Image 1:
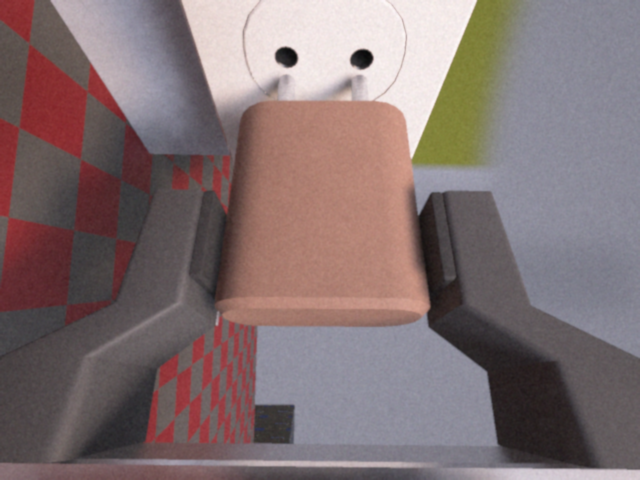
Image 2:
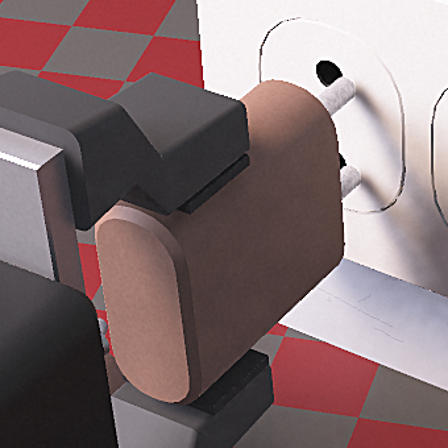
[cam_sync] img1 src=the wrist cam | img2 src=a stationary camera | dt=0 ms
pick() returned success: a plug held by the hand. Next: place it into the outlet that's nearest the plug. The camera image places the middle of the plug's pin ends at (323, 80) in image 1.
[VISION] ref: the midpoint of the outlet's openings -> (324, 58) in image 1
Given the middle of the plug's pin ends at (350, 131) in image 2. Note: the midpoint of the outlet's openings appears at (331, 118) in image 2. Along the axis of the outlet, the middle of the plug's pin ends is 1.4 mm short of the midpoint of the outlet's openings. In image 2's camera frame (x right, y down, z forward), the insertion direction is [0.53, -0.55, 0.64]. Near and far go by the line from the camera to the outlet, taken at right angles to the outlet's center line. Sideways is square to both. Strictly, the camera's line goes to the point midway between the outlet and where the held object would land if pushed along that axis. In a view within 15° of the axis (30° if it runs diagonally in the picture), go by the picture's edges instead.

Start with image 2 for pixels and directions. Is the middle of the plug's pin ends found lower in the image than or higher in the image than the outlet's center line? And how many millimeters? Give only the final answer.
Lower, 3.9 mm
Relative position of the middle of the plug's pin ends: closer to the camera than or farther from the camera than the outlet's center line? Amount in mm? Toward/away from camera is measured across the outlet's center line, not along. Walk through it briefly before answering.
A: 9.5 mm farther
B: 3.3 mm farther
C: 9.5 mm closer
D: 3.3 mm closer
Image 2: tip at (350, 131), outlet at (331, 118)
Image 1: tip at (323, 80), outlet at (324, 58)
Let g be the gap along the axis, d the offset away from image 2's camera, and s the offset downward in image 2
s ≈ 3.9 mm
In image 2 it looks -1.2 mm out along the axis: 0.73 g + 0.68 d = -1.2
In image 1 it looks 5.0 mm out along the axis: 0.59 g - 0.55 d + 0.59 s = 5.0
Solving: g = 1.5 mm, d = -3.3 mm
=> D
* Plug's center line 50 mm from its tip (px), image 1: (322, 255)
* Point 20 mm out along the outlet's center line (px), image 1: (323, 117)
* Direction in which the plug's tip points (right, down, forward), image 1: [0.01, -0.91, 0.42]
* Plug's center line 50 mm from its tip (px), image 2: (189, 272)
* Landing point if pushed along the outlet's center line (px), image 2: (354, 127)
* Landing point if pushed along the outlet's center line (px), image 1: (323, 76)
